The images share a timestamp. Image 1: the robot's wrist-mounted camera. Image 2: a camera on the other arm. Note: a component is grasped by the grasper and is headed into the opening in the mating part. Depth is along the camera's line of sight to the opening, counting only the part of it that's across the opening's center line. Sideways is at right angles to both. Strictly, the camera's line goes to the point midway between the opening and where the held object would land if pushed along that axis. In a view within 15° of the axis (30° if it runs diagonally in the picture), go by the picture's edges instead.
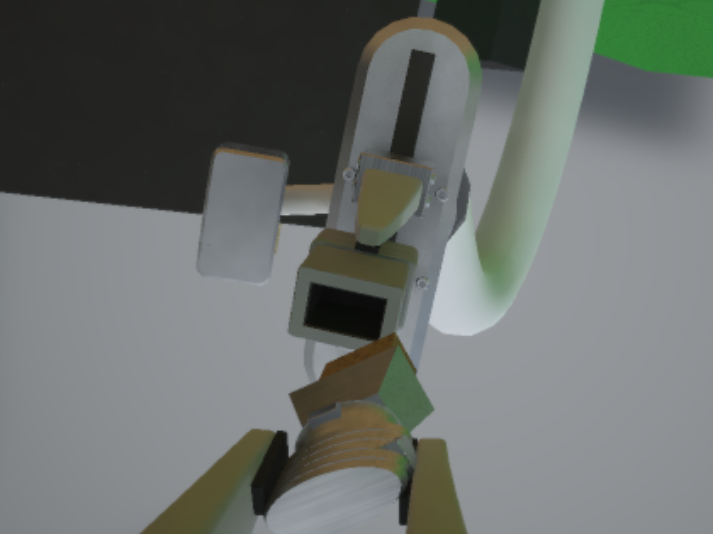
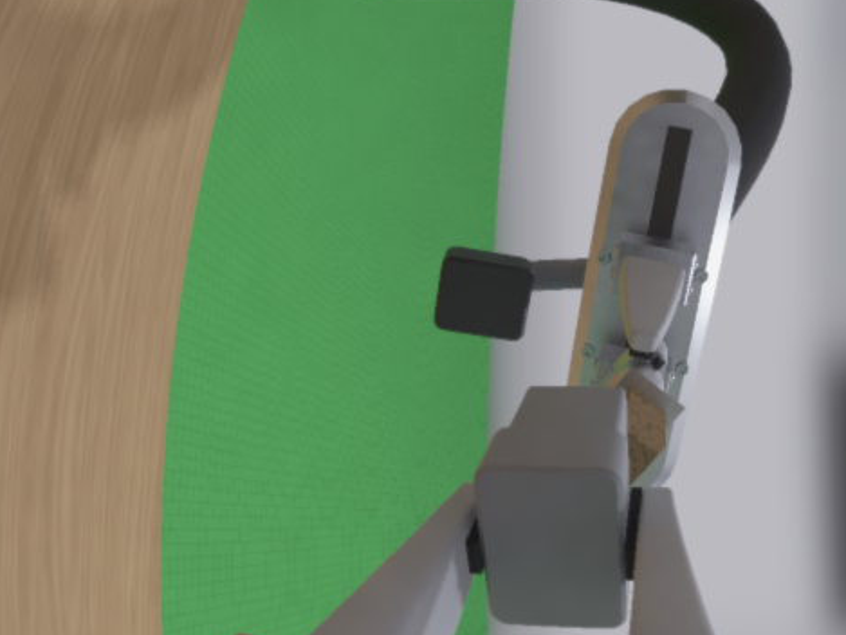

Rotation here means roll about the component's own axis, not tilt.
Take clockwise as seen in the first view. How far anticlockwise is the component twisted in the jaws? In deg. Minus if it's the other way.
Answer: 28
